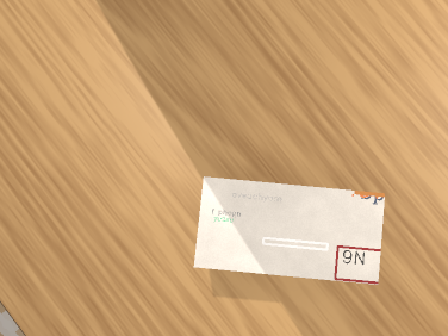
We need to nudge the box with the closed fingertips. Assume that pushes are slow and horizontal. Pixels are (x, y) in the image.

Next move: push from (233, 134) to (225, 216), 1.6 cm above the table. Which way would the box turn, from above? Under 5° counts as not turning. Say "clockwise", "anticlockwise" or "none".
anticlockwise
